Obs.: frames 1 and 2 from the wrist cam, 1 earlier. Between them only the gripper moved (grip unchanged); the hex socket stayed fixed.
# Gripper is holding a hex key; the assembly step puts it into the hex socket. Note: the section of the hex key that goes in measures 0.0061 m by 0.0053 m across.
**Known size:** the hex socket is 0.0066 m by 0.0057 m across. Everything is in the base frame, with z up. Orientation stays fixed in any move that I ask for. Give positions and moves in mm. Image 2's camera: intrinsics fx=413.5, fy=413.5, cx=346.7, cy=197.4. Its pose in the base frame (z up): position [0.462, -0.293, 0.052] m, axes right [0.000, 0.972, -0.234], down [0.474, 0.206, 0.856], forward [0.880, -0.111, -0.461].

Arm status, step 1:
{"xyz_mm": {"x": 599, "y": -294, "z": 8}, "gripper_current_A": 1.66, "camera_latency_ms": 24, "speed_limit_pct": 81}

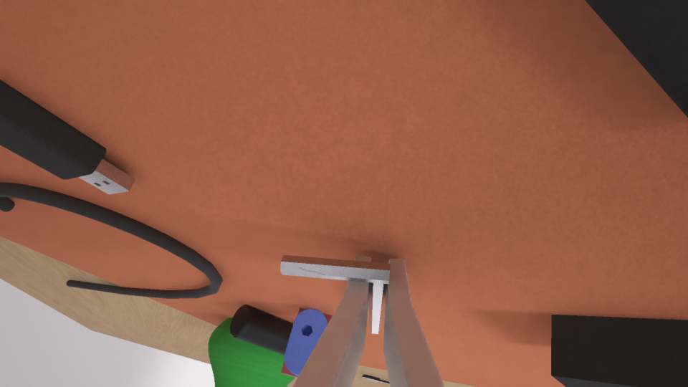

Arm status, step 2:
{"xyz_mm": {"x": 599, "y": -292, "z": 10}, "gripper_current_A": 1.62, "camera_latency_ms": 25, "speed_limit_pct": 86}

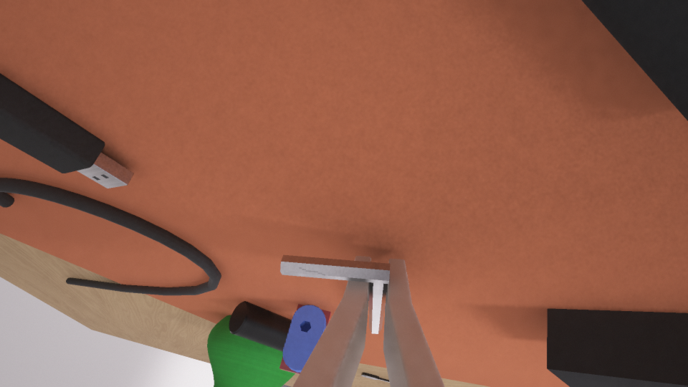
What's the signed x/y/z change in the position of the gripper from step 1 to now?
{"x": 0, "y": 2, "z": 2}

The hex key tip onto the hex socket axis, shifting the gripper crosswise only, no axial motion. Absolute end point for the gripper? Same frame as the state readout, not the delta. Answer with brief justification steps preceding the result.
Now at {"x": 599, "y": -292, "z": 10}
Move by {"x": 0, "y": -37, "z": 2}
x: 599 + 0 = 599
y: -292 - 37 = -329
z: 10 + 2 = 12
Answer: {"x": 599, "y": -329, "z": 12}
